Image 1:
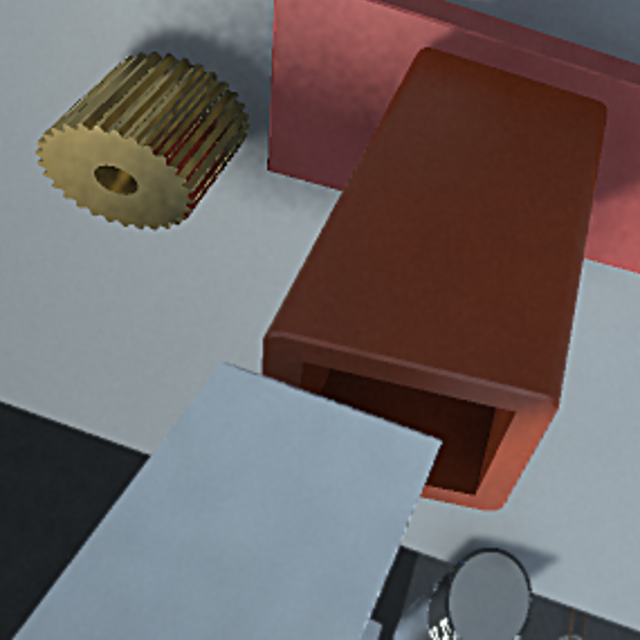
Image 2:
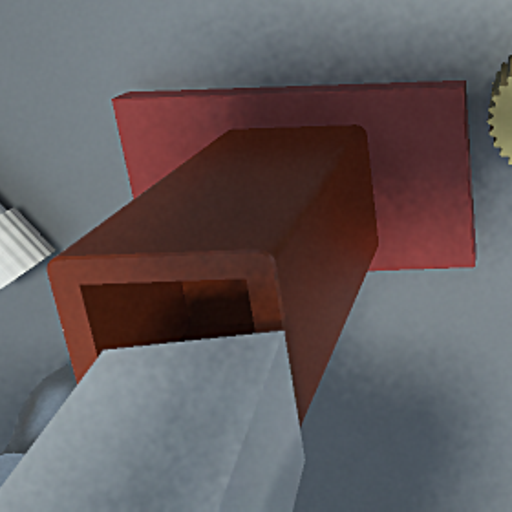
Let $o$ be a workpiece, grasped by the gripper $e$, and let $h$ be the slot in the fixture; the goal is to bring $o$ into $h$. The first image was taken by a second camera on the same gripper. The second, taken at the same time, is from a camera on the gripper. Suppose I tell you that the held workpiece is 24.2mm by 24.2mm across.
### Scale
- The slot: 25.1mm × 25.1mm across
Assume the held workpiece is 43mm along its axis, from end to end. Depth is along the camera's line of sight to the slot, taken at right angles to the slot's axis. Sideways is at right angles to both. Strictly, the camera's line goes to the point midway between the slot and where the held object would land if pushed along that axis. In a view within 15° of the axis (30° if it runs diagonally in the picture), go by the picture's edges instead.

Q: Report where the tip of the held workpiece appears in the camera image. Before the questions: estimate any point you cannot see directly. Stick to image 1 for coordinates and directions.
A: (323, 452)
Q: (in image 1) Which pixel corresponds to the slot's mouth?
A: (397, 435)
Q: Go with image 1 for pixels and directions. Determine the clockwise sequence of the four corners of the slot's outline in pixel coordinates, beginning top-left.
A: (302, 361), (516, 411), (475, 495), (292, 456)
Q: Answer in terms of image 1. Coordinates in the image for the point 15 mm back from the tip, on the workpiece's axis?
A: (243, 597)
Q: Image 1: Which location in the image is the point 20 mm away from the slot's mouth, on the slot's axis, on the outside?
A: (335, 620)
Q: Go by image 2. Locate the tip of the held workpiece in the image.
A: (210, 405)
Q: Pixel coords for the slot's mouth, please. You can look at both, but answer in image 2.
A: (177, 352)
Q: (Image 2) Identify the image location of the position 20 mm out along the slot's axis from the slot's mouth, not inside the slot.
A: (88, 466)
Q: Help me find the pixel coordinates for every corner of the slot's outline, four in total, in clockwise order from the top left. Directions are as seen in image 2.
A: (79, 284), (246, 278), (269, 415), (113, 421)
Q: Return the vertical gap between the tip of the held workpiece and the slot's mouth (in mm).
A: 6 mm
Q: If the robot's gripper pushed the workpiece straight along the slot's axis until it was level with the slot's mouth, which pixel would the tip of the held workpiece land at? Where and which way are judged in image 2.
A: (229, 376)
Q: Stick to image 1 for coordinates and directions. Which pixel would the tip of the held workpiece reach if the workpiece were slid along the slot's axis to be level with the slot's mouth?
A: (343, 404)
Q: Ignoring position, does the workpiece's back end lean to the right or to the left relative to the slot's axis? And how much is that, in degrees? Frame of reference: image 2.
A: Right, 7°
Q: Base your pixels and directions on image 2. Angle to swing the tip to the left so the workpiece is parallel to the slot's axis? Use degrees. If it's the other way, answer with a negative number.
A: -7
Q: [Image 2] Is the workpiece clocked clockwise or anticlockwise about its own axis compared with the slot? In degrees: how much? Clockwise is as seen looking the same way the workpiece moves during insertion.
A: Clockwise, 1°
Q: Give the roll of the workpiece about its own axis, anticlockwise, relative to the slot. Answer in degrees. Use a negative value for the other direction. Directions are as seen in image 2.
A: -1
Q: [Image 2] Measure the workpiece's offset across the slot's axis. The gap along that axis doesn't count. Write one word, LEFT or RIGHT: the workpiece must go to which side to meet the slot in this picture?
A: LEFT
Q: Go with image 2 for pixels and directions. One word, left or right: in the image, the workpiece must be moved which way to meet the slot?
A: left
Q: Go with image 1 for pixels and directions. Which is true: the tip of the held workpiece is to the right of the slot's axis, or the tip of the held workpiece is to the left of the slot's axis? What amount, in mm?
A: Left, 8 mm
